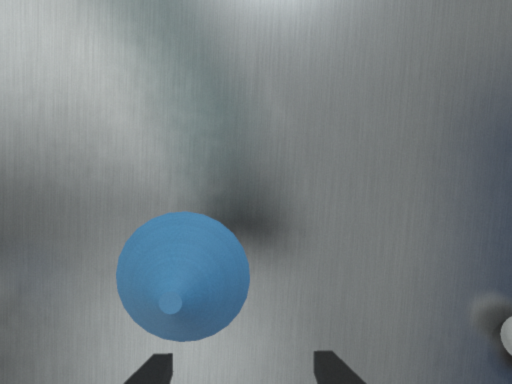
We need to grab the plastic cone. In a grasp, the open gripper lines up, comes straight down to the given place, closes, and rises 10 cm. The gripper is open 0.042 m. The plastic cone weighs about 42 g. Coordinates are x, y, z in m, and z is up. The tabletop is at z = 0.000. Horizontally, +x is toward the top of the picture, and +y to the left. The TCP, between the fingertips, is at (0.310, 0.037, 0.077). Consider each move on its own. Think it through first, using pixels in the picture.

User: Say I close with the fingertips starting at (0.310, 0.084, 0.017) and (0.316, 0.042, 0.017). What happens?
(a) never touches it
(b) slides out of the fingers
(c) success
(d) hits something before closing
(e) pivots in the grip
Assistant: Open fingertips: (141, 291) and (231, 277)
Their height above the table: 0.017 m
Way in: a finger hits the plastic cone at (140, 298).
Answer: d

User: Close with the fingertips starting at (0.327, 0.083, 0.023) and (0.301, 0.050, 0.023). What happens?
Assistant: Open fingertips: (138, 259) and (214, 314)
Their height above the table: 0.023 m
Way in: clear.
The fingers overlap it by 0.011 m from their tips.
They meet a corner or a slope.
That's too steep for friction to hold.
Answer: It slips out of the fingers as they lift.
